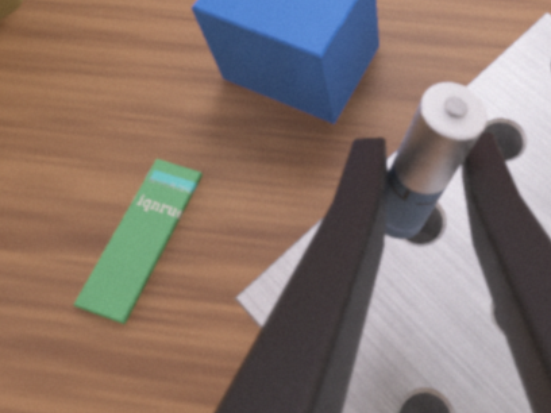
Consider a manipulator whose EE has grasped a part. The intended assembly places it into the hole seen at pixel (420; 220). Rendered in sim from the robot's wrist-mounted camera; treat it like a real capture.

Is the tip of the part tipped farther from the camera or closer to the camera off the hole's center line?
Closer

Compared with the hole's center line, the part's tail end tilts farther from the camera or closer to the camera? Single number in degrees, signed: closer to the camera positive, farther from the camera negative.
-6

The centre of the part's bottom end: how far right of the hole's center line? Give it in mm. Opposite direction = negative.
-6.6

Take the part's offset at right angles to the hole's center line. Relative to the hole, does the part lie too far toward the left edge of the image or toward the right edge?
It lies too far toward the left edge.

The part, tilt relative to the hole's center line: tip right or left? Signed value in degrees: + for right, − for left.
-14

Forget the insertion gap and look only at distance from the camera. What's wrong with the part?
Too close to the camera.
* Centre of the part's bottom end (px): [397, 214]
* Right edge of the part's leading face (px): [423, 217]
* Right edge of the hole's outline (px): [443, 220]
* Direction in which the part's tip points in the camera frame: [-0.24, 0.59, 0.77]
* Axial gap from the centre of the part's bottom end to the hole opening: 42.0 mm
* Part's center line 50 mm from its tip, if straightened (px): [394, 125]
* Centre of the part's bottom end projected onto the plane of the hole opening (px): [399, 261]
